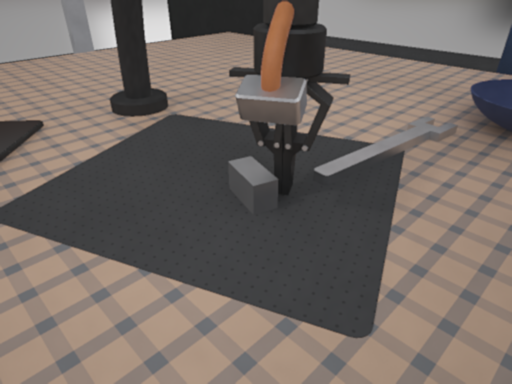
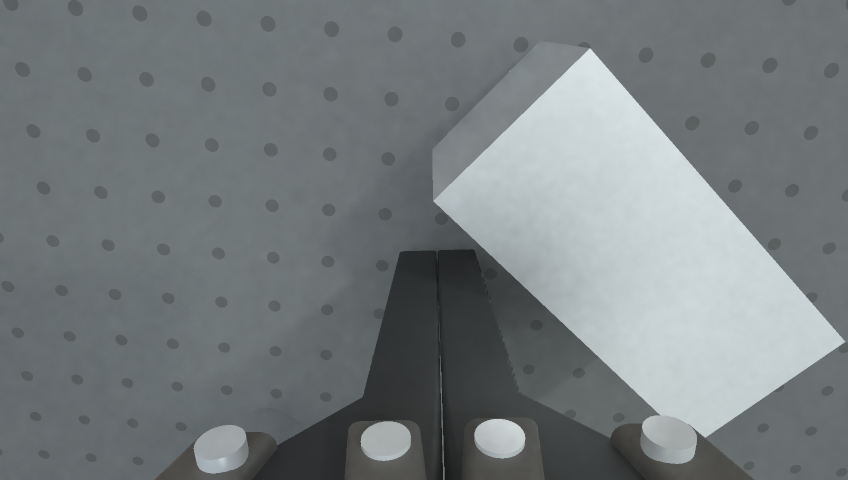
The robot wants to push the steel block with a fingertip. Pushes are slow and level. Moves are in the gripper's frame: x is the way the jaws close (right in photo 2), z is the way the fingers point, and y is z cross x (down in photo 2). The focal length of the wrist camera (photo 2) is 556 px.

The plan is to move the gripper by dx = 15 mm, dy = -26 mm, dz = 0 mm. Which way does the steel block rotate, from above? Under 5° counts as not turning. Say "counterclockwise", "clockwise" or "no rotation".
clockwise

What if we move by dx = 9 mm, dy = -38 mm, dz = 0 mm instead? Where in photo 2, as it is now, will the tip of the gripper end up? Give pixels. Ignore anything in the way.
(489, 96)
